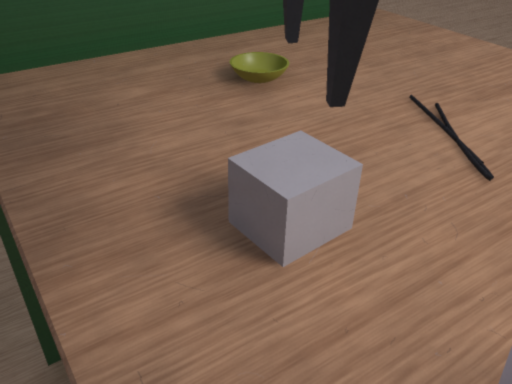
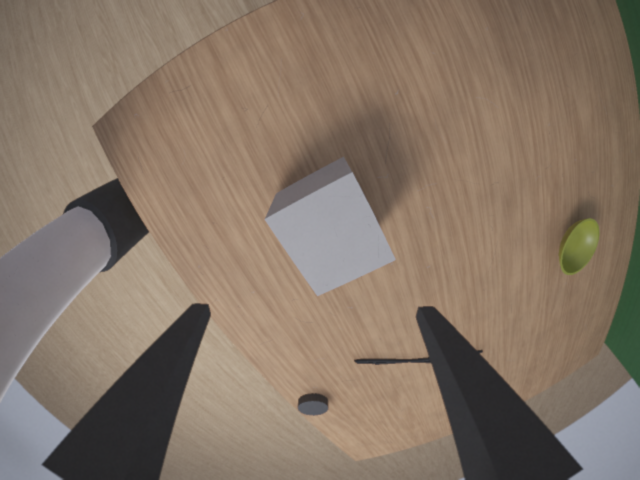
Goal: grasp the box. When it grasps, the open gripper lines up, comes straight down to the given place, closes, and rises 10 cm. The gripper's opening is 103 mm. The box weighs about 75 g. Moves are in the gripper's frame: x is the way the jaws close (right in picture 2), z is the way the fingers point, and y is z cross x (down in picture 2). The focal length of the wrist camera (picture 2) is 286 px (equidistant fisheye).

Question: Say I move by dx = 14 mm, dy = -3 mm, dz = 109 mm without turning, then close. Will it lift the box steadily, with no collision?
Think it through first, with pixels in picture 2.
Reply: Open fingertips: (268, 220) and (393, 222)
Their height above the table: 27 mm
Way in: clear.
The fingers overlap it by 33 mm from their tips.
Width at the pads: 83 mm
Once gripped, the pads press on it about 25° from head-on.
Weight: about 75 g
Center of mass: (331, 223), 1 mm horizontally from the middle of where it's gripped
The pads can hold that.
Answer: Yes.
